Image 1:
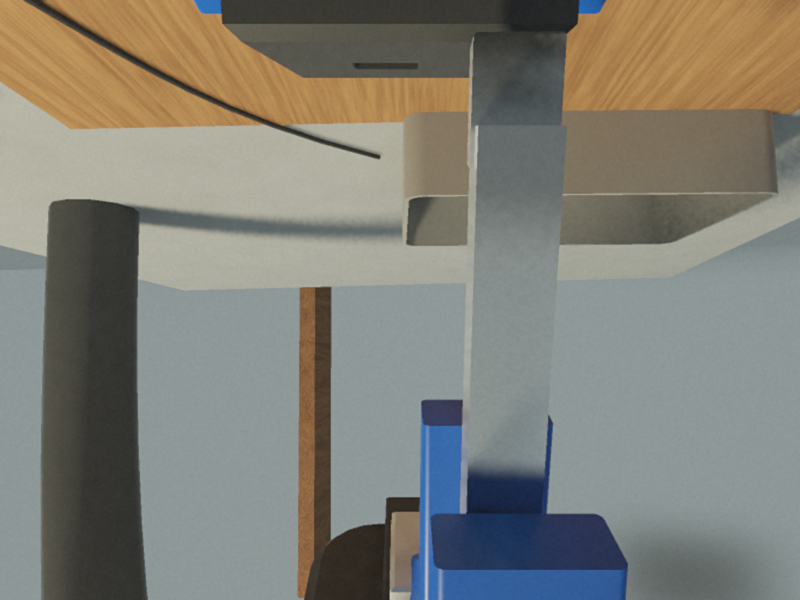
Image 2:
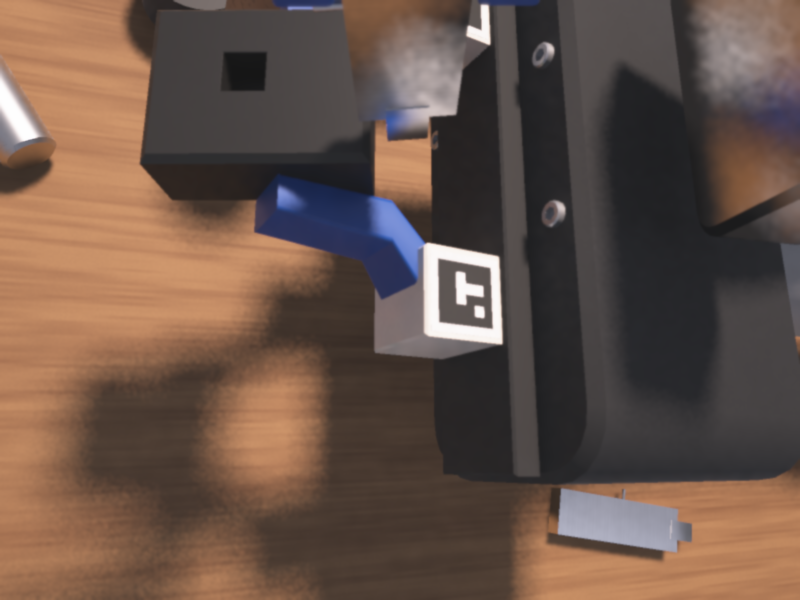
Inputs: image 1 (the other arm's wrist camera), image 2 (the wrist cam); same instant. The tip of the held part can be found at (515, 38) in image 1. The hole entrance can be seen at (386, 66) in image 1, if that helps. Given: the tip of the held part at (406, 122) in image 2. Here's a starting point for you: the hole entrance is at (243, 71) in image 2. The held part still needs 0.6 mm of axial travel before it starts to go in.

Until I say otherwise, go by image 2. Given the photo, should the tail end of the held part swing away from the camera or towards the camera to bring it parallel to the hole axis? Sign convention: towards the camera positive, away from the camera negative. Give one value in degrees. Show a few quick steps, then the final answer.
If it were straight, the held part would be seen about 30° from end-on
It's seen about 30° from end-on
Its tail end leans 30 - 30 = 0°
So: 0
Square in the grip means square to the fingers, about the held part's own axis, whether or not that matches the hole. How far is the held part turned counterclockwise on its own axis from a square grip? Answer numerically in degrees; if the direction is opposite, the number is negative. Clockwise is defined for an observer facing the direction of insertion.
4
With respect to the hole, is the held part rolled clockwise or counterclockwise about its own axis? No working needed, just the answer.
counterclockwise
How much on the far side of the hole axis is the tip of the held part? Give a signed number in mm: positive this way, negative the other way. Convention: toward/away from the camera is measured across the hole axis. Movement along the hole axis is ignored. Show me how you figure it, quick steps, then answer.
Image 2: tip at (406, 122), hole at (243, 71)
Image 1: tip at (515, 38), hole at (386, 66)
Let g be the gap along the axis, d the offset away from image 2's camera, and s the offset to the right in image 2
s ≈ 24.2 mm
In image 2 it looks -15.7 mm out along the axis: 0.6 g + 0.79 d - 0.14 s = -15.7
In image 1 it looks -2.0 mm out along the axis: 1.0 g + 0.02 d - 0.09 s = -2.0
Solving: g = 0.5 mm, d = -16.0 mm
So: -16.0
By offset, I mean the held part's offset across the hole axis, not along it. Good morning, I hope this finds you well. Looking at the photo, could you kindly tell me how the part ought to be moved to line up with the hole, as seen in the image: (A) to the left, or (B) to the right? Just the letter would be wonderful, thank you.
A
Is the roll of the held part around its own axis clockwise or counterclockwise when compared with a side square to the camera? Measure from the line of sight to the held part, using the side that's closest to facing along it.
counterclockwise
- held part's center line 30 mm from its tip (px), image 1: (499, 408)
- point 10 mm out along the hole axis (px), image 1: (386, 154)
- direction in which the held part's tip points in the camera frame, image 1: [0.00, -0.97, -0.26]
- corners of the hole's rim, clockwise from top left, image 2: (223, 52), (266, 51), (264, 90), (219, 90)
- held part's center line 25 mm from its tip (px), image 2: (405, 17)
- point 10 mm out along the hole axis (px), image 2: (226, 31)
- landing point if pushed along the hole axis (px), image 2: (406, 125)
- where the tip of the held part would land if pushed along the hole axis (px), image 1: (515, 28)
